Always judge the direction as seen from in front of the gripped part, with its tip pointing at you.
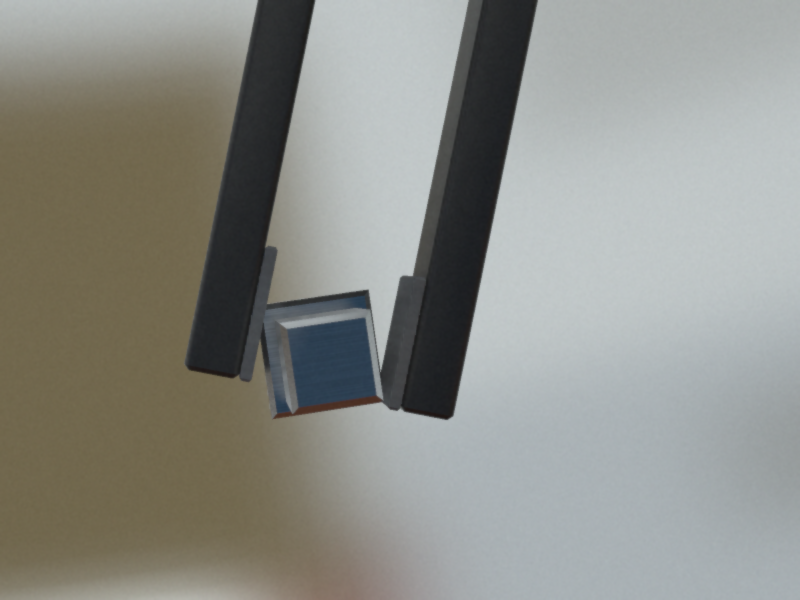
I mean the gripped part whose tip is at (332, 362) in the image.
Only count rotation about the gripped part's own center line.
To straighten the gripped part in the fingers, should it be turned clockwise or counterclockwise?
Clockwise
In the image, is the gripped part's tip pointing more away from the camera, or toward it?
Toward
